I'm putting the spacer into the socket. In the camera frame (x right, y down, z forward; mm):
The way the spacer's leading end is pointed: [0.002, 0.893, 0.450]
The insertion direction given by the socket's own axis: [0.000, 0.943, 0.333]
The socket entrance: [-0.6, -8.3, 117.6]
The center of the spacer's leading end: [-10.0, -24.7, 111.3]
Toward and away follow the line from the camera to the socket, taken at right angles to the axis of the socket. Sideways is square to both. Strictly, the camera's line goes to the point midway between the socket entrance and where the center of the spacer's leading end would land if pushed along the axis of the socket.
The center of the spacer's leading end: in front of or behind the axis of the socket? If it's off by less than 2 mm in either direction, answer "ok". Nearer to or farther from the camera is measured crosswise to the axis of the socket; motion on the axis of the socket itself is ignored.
ok

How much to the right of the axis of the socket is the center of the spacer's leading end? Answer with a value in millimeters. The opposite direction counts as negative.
-9.4

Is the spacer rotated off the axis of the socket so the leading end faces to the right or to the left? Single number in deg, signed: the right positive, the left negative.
0

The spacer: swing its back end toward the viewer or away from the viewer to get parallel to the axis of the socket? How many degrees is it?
7° away
